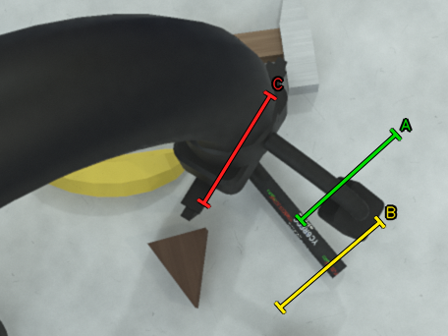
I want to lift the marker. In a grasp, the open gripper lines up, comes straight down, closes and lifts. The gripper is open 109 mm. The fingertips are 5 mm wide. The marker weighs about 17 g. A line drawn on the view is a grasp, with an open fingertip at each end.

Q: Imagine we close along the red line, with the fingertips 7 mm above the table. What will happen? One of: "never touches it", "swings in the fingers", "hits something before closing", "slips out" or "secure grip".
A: secure grip
